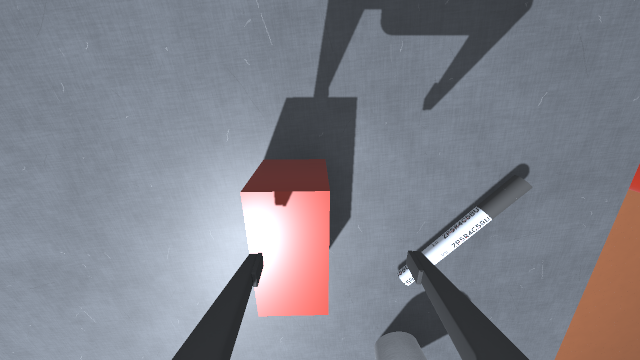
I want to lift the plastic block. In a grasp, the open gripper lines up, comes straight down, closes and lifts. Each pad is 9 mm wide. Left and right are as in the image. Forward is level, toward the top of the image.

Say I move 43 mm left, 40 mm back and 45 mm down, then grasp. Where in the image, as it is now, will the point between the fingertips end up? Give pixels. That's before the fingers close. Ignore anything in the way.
(272, 260)

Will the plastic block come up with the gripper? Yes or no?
No

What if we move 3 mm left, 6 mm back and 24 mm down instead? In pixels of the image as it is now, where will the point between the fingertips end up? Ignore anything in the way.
(327, 239)

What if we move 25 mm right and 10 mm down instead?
(378, 244)

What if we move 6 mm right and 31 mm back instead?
(343, 301)

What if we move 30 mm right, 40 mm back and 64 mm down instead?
(363, 242)
